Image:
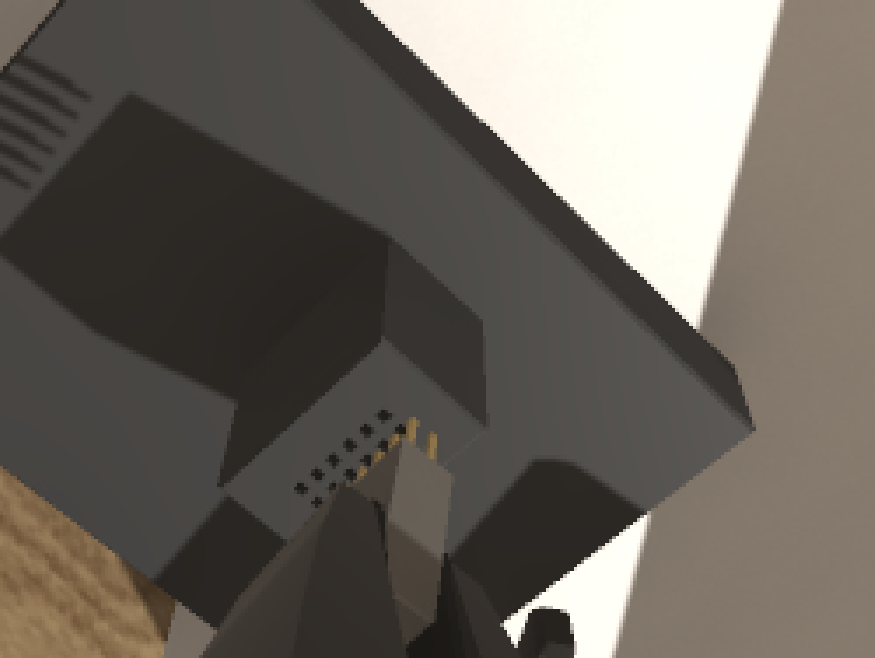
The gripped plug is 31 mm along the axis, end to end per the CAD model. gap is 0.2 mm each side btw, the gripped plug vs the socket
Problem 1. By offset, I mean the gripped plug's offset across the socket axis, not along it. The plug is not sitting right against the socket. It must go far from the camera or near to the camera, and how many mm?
Far from the camera, by 4.2 mm.
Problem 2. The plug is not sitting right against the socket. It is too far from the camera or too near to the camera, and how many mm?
Too near to the camera, by 4.2 mm.
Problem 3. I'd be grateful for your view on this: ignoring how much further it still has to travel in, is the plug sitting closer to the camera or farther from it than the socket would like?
closer
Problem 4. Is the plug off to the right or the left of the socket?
It's off to the right.
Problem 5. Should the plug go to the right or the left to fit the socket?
It should go to the left.
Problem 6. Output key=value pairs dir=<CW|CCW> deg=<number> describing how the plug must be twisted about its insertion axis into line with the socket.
dir=CW deg=4
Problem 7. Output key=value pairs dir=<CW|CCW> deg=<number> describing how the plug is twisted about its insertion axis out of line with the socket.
dir=CCW deg=4
